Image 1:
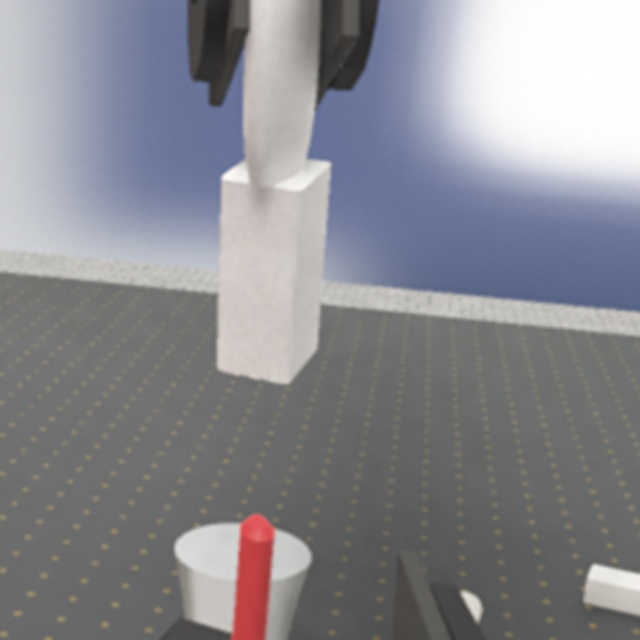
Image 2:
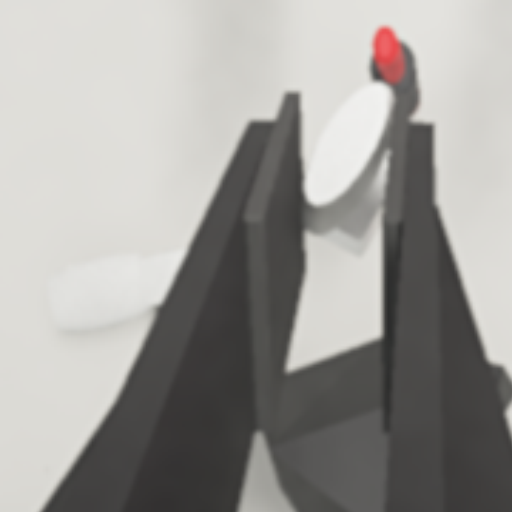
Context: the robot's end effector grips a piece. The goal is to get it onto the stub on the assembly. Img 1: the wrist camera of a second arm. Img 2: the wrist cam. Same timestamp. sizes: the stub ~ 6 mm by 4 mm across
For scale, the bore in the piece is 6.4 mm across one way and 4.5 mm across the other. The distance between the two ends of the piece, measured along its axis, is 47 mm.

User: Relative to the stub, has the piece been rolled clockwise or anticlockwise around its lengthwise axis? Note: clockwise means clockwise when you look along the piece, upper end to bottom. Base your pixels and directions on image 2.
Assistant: clockwise
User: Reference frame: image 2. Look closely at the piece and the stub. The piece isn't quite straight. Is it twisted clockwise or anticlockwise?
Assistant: clockwise
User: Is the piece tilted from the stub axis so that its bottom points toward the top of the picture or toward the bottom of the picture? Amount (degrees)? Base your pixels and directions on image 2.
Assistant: 8.8 deg down
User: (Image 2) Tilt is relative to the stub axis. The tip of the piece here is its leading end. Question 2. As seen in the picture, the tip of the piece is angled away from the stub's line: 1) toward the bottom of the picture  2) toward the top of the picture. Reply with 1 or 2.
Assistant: 1
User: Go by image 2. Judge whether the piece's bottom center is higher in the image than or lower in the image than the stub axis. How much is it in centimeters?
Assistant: 2.35 cm lower
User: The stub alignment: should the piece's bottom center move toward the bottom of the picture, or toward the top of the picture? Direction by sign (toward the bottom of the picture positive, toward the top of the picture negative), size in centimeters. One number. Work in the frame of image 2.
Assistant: -2.35
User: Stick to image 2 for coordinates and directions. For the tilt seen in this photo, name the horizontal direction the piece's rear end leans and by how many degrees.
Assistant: Right, 3.2°
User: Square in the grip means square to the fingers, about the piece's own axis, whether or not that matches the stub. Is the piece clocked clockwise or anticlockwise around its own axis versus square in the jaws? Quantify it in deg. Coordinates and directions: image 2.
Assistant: 28.0 deg clockwise
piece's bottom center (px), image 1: (267, 360)
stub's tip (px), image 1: (258, 522)
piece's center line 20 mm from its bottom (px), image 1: (275, 202)
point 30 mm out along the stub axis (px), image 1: (279, 253)
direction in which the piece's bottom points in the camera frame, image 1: [-0.03, 0.82, 0.58]
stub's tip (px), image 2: (384, 44)
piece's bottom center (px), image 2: (351, 205)
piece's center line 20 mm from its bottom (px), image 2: (349, 184)
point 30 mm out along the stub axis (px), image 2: (375, 16)
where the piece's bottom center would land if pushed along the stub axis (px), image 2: (356, 203)
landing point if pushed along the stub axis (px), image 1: (260, 449)
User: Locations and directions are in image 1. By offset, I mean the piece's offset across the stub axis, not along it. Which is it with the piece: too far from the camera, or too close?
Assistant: Too far from the camera, 23.8 mm.
